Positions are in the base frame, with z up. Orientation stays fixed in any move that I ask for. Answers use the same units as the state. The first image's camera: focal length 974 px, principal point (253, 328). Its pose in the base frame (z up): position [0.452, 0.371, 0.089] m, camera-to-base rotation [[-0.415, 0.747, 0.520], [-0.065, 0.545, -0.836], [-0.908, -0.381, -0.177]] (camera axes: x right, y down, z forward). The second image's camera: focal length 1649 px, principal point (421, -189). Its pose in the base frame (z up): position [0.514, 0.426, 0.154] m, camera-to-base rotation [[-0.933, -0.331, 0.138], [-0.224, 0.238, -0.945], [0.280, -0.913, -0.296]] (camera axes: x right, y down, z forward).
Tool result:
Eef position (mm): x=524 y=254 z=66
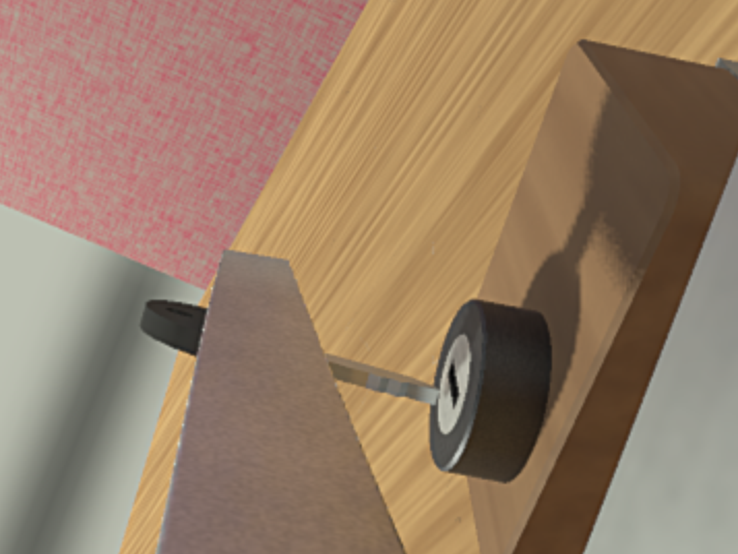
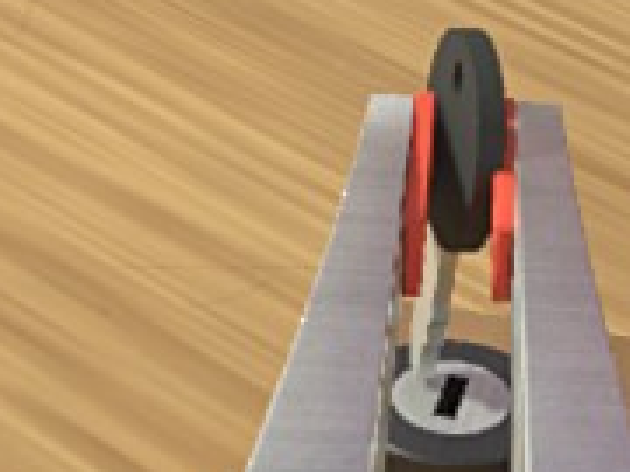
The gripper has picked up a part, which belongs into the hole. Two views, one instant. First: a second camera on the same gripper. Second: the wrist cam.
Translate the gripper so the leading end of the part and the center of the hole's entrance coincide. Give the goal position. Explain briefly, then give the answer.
Now at x=524 y=254 z=66
Move by x=-4 y=2 z=0
x: 524 - 4 = 520
y: 254 + 2 = 256
z: 66 + 0 = 66
Answer: x=520 y=256 z=66
